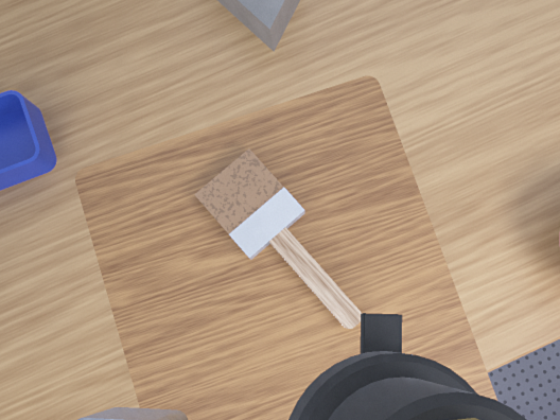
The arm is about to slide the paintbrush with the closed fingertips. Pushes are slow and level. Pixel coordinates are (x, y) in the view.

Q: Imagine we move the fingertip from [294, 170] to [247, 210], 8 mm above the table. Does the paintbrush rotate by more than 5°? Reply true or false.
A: true
